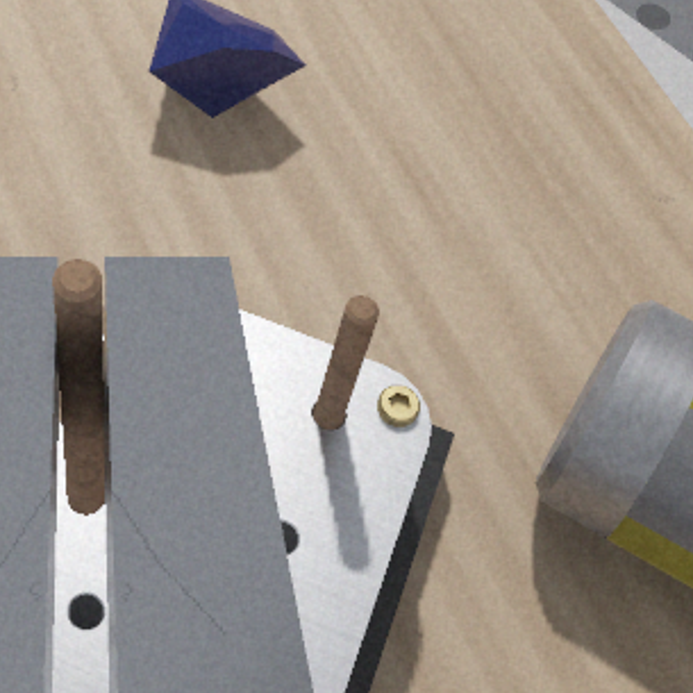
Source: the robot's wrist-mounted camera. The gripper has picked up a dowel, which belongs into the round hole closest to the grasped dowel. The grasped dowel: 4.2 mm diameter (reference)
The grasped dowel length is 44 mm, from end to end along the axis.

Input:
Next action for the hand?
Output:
Tilt the dowel's tail end 2 degrees toward the camera, pivoting on its bottom. Then push it straight in.
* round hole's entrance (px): (86, 611)
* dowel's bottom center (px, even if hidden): (86, 499)
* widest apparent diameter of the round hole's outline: 35 px
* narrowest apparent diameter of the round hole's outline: 34 px
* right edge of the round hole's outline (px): (103, 611)
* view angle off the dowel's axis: 24 degrees
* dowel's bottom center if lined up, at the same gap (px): (87, 499)
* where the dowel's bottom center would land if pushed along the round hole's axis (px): (85, 611)
